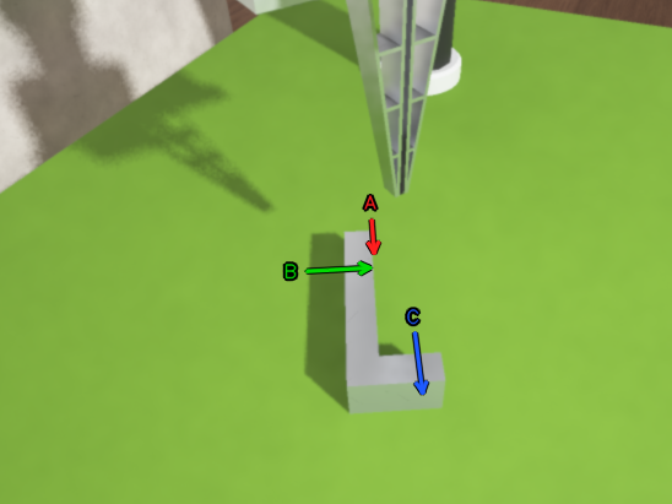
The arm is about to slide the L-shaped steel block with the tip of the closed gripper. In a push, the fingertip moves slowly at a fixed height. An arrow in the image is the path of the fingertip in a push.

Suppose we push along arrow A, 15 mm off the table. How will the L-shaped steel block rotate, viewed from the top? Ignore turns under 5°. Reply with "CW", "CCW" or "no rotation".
no rotation
